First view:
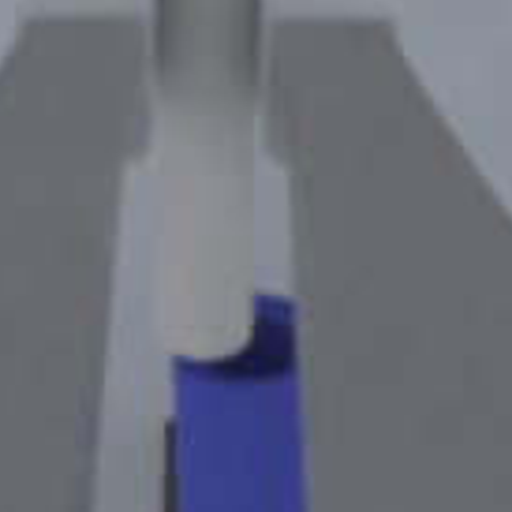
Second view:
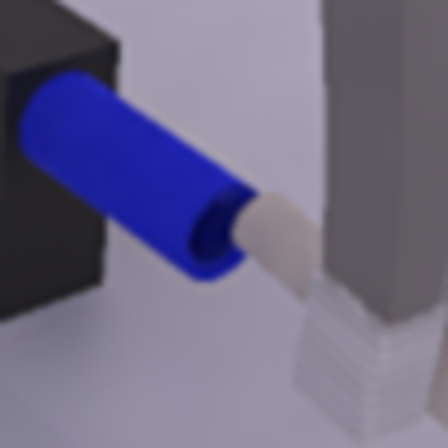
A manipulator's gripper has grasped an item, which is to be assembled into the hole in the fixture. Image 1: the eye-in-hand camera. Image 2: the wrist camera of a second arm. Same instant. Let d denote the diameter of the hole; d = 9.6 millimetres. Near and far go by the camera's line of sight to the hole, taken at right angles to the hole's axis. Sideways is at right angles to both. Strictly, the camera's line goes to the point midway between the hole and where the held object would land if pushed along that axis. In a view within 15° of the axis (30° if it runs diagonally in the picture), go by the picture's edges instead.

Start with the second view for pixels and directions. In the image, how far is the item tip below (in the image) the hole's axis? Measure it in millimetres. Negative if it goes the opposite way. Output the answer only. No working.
-4.2
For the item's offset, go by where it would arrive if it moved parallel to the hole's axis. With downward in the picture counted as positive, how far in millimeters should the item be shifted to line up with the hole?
+4.2 mm
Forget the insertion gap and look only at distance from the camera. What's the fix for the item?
Move it toward the camera.
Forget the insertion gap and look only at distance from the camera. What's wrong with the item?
Too far from the camera.
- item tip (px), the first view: (202, 330)
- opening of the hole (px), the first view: (248, 339)
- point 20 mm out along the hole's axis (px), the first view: (244, 153)
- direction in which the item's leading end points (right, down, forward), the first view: [-0.01, 0.92, 0.38]
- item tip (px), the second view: (260, 220)
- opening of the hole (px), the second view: (222, 233)
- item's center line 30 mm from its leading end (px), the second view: (413, 351)
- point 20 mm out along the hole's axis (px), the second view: (326, 308)
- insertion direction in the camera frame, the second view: [-0.67, -0.43, 0.61]
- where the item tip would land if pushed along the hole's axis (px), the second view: (248, 212)
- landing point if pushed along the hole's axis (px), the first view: (203, 352)
